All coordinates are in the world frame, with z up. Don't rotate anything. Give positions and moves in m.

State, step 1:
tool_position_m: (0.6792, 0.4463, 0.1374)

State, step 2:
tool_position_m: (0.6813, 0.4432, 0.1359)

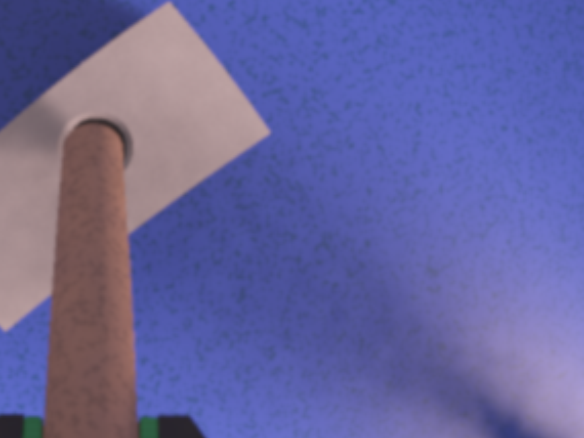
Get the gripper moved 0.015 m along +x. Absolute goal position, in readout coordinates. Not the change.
(0.6963, 0.4432, 0.1359)
